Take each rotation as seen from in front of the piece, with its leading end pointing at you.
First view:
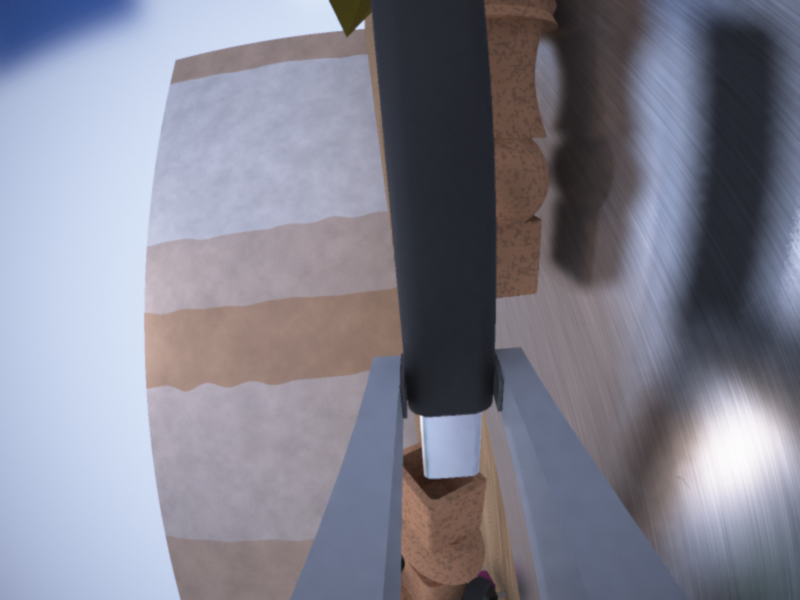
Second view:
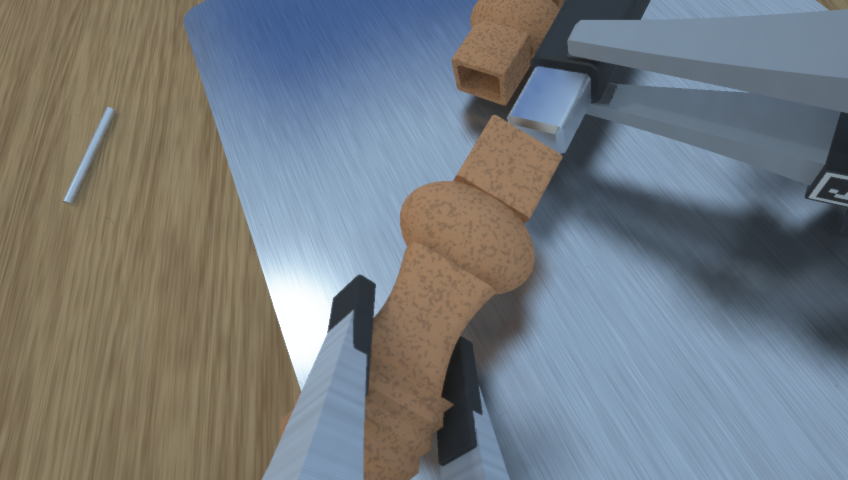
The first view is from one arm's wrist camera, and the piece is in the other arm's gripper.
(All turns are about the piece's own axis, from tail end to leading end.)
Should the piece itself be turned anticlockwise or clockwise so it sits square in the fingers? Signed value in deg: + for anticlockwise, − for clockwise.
+25
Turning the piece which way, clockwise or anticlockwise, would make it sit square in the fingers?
Anticlockwise
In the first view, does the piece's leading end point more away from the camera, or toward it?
Toward
